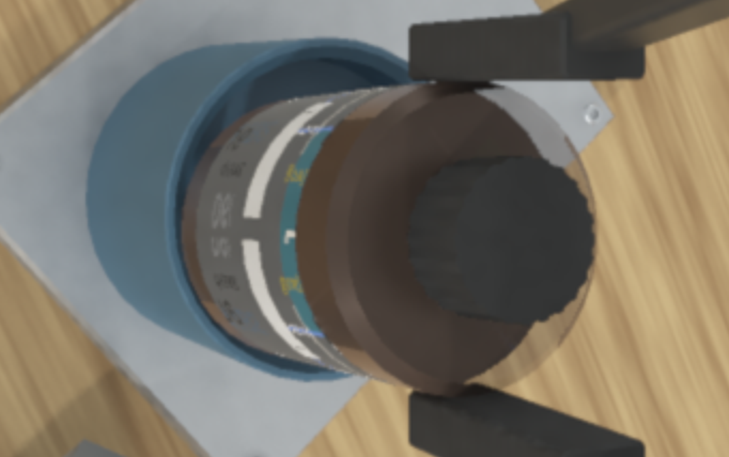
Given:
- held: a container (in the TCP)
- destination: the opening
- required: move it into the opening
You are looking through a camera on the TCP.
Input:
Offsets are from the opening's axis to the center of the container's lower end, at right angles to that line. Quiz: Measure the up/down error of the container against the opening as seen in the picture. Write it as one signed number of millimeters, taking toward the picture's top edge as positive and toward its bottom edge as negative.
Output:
-3.8 mm

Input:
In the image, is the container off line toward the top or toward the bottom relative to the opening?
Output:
Toward the bottom

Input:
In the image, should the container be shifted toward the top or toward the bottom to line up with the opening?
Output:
Toward the top

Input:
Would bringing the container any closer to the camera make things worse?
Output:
Yes

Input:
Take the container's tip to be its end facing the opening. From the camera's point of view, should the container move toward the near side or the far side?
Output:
Toward the far side.

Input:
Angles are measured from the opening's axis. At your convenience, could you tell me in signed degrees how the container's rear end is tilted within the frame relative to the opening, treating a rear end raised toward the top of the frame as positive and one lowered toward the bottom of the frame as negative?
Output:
+3°
